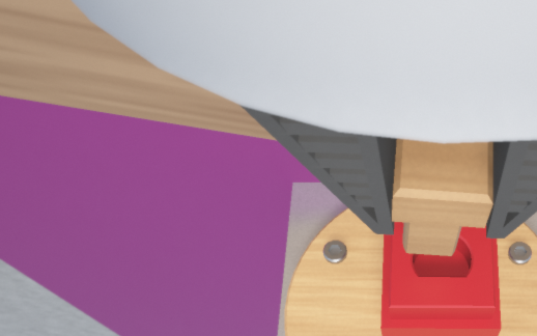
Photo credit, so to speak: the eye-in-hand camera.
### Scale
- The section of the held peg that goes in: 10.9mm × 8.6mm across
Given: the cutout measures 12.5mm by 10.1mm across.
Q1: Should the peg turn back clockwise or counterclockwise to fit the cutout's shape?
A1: counterclockwise
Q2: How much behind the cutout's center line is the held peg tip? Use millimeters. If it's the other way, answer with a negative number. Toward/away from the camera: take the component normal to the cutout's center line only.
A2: 0.7
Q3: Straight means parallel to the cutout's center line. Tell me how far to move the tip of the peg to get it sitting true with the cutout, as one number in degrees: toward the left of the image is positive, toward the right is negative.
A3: -3°
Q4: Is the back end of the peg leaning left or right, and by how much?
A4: Right, 3°
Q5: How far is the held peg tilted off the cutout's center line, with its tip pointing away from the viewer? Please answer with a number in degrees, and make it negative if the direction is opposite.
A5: -1
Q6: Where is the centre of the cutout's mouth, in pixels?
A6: (442, 258)
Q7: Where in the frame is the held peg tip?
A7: (429, 241)
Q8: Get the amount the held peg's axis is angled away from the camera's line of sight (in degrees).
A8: 26
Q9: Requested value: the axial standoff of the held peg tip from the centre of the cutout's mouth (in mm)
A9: 6.5
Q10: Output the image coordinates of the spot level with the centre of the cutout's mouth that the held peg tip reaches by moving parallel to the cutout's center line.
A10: (429, 254)
